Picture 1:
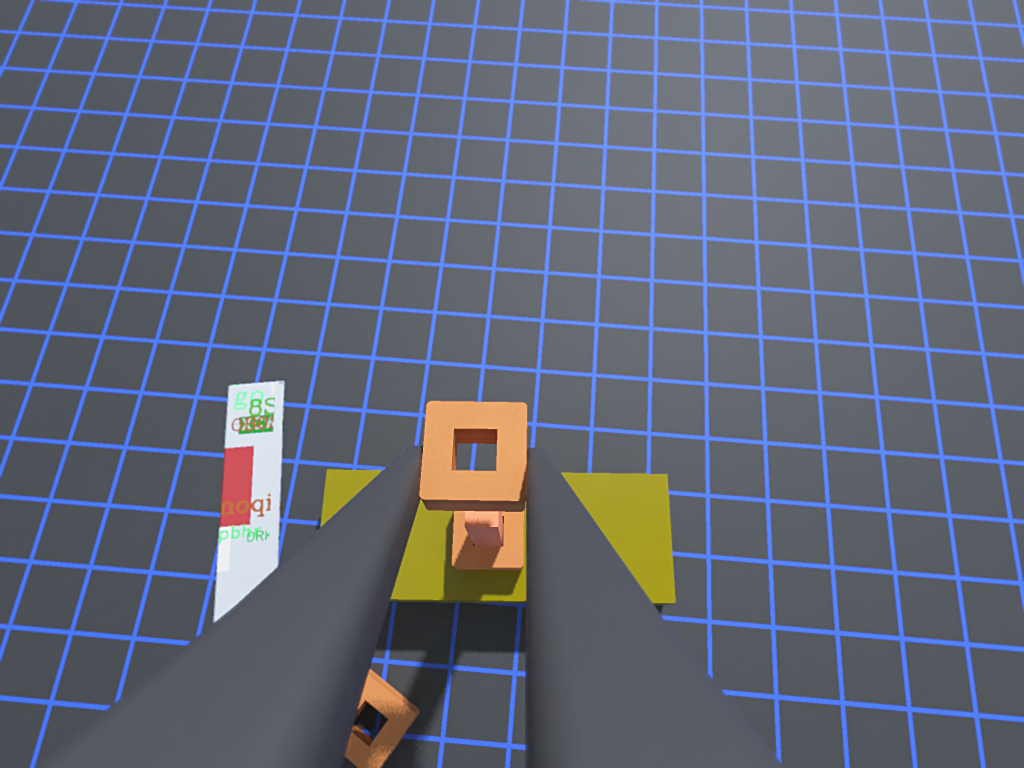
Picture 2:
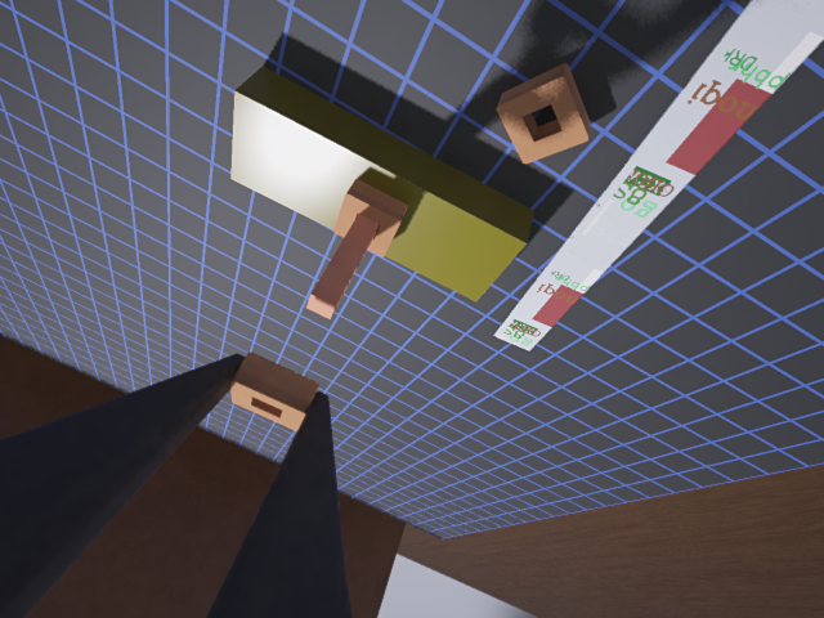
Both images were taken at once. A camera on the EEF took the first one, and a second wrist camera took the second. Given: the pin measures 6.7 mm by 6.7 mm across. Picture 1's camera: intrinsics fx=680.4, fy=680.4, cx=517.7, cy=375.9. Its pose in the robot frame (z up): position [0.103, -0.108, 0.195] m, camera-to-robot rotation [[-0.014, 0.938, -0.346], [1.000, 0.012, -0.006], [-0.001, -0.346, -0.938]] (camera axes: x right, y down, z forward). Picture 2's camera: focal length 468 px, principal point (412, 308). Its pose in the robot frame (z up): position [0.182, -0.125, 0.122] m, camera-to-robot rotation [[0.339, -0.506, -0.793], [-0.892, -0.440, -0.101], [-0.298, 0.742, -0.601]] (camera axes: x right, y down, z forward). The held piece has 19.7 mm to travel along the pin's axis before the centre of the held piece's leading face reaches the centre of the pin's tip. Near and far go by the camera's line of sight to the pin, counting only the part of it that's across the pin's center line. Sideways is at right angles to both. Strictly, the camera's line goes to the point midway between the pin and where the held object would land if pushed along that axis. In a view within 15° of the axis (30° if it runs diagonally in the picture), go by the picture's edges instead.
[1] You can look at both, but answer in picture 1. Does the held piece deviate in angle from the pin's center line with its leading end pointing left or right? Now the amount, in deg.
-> 0.0 degrees
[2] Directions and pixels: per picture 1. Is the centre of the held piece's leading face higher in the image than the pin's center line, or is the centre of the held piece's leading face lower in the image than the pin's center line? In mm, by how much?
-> higher, 4.9 mm
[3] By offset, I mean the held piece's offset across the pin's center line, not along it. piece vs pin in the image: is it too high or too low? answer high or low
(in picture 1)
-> high
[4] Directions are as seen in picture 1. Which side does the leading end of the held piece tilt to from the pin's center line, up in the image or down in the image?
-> down
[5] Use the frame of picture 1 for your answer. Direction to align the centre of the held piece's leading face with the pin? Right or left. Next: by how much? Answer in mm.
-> left, 0.1 mm
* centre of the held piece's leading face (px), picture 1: (477, 463)
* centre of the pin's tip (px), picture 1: (481, 509)
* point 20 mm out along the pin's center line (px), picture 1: (475, 491)
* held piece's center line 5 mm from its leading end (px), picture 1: (475, 454)
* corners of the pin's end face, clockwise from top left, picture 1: (465, 492), (498, 493), (498, 527), (464, 526)
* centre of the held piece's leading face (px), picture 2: (282, 379)
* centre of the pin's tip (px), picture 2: (320, 307)
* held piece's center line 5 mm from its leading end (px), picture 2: (271, 397)
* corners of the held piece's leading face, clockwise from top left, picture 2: (249, 350), (320, 383), (310, 404), (247, 375)
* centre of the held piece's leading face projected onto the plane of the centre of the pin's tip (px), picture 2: (317, 316)
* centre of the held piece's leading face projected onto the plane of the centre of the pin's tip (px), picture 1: (482, 485)
